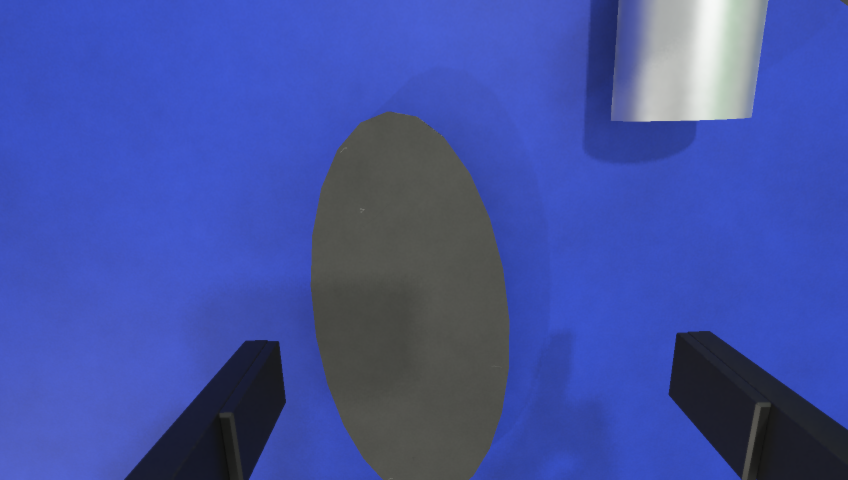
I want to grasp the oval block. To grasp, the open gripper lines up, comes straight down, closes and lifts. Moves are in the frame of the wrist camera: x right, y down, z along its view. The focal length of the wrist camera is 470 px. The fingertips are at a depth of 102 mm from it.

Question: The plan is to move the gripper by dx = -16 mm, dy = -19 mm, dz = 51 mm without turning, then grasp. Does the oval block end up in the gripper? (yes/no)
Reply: yes

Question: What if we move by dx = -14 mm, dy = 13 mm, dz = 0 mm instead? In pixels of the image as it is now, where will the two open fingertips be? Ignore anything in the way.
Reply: [220, 431] and [608, 424]
